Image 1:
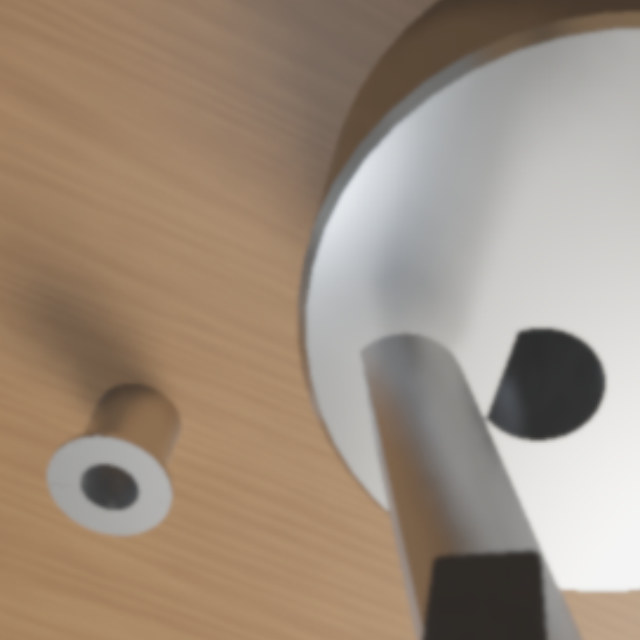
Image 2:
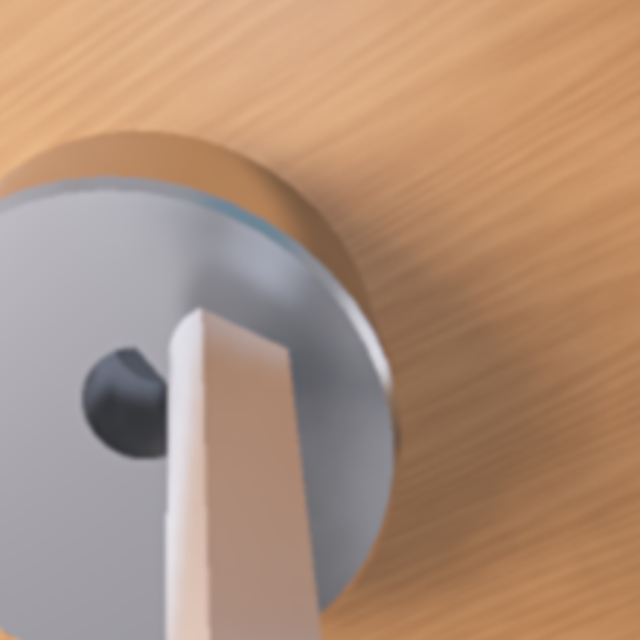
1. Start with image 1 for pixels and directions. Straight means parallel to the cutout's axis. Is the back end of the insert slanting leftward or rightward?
It slants rightward.
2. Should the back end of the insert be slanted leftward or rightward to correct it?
It should be slanted leftward.
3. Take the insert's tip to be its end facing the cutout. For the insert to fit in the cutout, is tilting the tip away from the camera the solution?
No
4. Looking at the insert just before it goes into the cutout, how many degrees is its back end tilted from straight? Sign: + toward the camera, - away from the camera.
+11°
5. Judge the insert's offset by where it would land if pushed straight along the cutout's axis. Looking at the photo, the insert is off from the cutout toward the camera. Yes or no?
Yes
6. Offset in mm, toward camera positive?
5.6 mm
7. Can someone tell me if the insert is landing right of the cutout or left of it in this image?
It's landing left of it.
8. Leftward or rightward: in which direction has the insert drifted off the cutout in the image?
Leftward
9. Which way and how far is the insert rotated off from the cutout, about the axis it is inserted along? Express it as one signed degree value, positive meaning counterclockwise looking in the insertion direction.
+22°
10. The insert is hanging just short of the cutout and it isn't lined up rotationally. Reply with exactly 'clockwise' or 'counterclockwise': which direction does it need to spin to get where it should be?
clockwise
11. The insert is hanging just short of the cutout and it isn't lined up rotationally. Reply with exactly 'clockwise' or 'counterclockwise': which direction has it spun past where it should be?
counterclockwise
